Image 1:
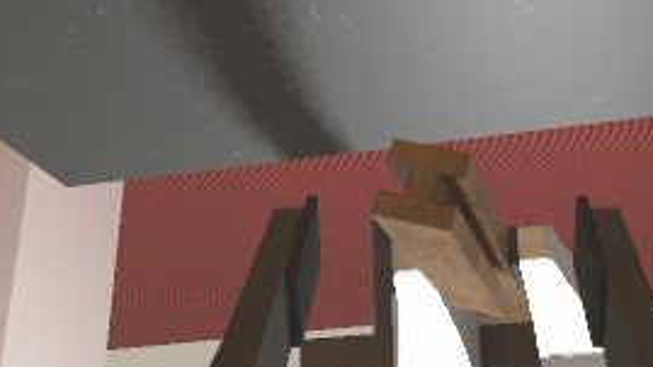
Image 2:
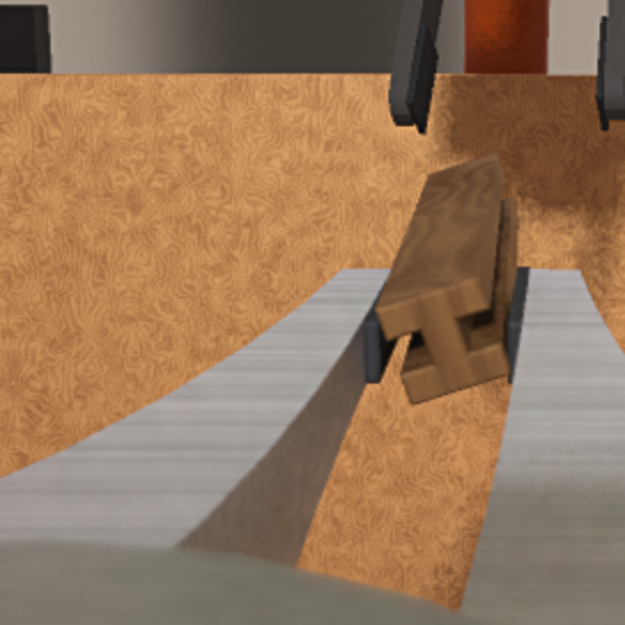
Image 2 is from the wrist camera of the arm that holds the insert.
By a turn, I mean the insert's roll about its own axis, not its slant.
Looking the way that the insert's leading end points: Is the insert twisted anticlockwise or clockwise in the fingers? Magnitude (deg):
anticlockwise, 18 deg
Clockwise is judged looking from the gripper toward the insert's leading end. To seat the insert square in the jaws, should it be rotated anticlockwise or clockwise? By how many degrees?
clockwise, 18 deg
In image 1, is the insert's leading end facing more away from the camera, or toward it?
toward
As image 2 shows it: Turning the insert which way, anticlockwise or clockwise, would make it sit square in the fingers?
clockwise
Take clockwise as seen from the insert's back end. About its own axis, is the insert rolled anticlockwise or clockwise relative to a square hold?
anticlockwise
